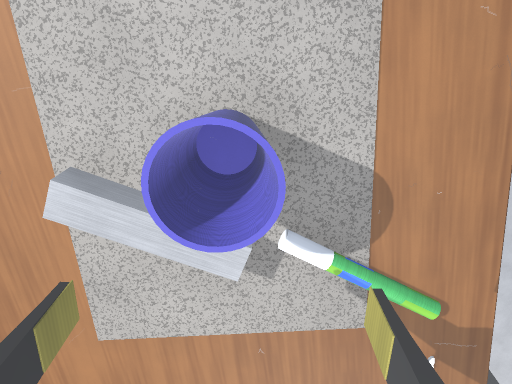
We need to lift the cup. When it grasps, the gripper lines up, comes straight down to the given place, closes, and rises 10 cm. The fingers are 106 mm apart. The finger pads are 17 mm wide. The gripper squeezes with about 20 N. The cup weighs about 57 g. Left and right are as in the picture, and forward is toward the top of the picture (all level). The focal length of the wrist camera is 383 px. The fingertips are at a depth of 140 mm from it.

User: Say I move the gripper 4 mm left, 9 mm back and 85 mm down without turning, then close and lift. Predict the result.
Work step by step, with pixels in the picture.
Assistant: Open fingertips: (135, 222) and (318, 226)
Their height above the table: 64 mm
Way in: clear.
The fingers overlap it by 26 mm from their tips.
They meet a corner or a slope.
That's too steep for friction to hold.
Answer: It slips out as the fingers close.

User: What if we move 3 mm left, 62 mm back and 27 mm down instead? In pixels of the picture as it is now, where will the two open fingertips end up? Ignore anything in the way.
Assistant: (114, 371) and (332, 375)

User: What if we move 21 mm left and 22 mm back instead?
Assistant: (31, 348) and (306, 353)

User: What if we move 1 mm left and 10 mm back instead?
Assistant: (77, 321) and (360, 327)

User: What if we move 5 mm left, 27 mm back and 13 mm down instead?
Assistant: (89, 333) and (340, 338)

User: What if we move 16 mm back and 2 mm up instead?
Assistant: (81, 339) and (363, 345)

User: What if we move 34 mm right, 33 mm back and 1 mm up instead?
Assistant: (177, 372) and (446, 377)
